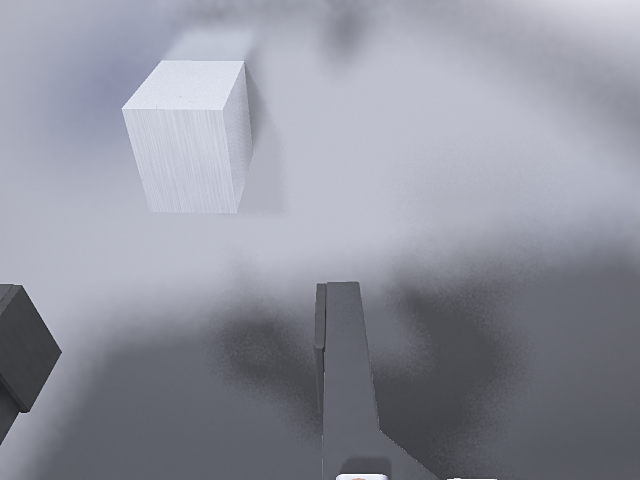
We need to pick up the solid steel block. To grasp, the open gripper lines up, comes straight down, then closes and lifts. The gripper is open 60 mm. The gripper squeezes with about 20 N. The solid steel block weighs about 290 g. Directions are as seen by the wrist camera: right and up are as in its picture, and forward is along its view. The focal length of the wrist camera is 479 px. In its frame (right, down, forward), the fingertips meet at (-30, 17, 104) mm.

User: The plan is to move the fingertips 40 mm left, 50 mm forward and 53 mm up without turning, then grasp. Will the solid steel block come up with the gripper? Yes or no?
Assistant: No

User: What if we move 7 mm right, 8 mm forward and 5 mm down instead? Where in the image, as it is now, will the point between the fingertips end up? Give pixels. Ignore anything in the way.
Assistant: (221, 333)

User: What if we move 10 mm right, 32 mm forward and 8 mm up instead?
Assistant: (246, 273)

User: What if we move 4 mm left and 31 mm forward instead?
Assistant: (196, 300)
